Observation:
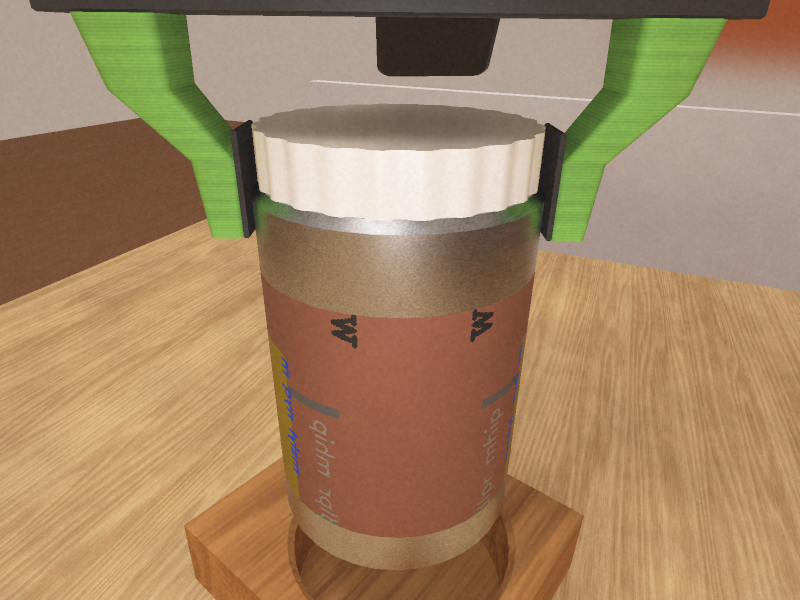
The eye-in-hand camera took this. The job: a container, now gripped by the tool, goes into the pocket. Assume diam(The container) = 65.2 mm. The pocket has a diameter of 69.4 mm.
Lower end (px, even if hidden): (395, 477)
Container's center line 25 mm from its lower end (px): (396, 412)
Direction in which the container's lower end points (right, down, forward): [-0.01, 0.89, 0.46]
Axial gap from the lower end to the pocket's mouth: 23.1 mm
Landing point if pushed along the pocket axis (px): (394, 530)
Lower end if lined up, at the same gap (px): (404, 476)

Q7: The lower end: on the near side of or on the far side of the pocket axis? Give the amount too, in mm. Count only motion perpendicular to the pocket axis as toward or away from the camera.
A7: 0.8 mm to the near side

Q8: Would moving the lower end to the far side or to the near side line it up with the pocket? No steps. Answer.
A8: Far side

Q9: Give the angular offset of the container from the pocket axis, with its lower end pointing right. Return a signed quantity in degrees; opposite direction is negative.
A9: 1.1

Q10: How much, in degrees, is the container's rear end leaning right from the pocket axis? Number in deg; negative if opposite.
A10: -1.1
